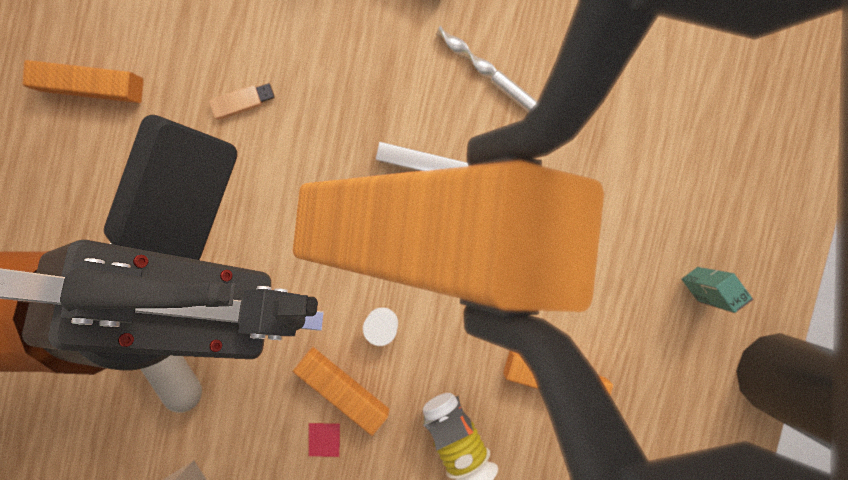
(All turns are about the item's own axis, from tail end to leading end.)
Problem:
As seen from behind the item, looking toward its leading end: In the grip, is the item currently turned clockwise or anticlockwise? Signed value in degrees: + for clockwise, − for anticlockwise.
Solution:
5
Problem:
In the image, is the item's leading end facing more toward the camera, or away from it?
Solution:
away
